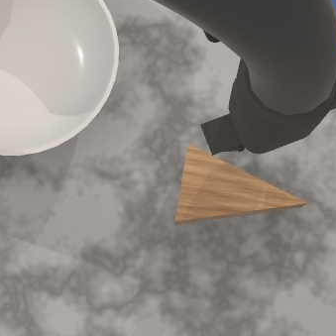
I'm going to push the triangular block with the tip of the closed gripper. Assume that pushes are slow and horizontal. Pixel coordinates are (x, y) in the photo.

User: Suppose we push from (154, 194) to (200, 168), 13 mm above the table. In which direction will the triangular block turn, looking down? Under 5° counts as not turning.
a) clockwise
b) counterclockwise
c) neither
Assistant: a
